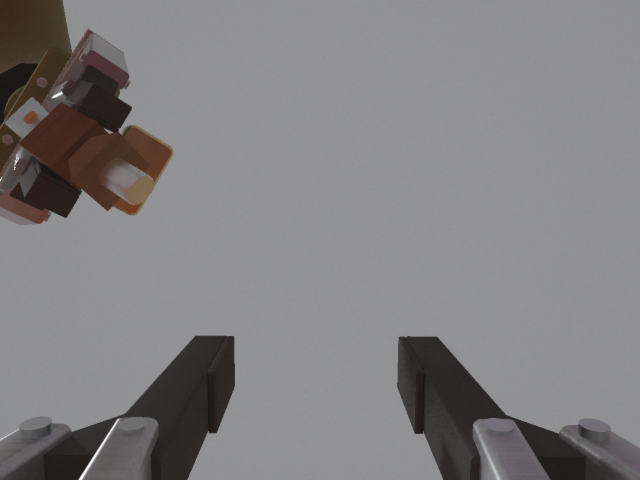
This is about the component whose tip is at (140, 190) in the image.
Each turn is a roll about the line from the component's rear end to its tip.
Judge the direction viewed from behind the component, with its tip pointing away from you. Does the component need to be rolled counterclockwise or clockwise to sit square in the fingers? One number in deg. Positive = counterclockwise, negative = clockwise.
-14.5

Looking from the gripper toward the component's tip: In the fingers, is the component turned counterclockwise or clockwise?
Counterclockwise

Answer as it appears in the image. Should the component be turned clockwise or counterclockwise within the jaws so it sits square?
Counterclockwise
